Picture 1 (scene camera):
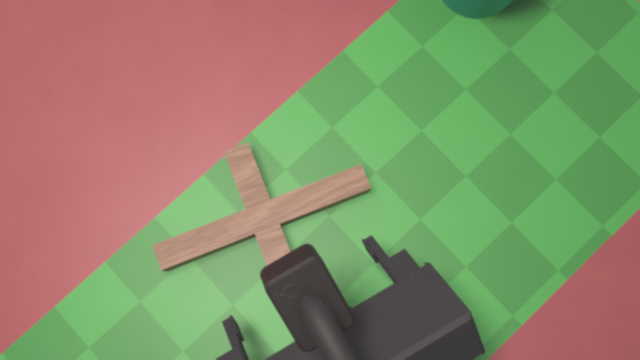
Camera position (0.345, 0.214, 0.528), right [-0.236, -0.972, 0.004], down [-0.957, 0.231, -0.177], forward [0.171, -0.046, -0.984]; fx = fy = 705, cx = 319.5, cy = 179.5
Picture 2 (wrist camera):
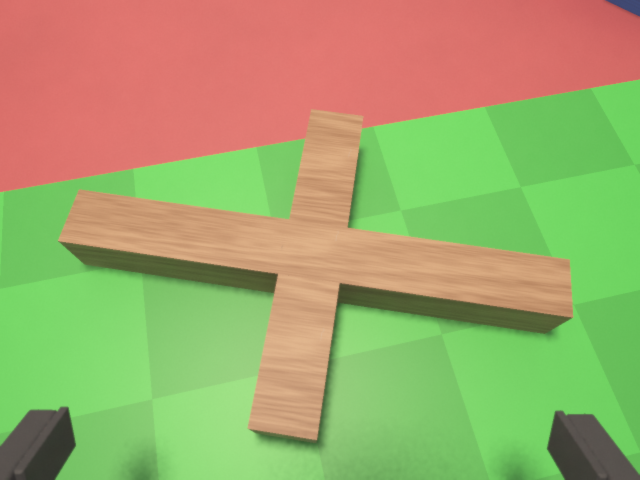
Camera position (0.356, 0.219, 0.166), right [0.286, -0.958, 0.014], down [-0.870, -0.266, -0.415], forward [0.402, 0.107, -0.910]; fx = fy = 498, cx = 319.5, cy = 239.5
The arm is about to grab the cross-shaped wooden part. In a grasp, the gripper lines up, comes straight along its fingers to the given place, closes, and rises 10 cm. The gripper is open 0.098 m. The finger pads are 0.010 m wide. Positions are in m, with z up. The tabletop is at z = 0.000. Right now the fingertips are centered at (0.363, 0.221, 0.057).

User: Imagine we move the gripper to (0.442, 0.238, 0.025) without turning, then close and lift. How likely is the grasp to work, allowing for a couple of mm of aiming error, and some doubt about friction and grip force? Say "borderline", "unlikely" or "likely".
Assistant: unlikely
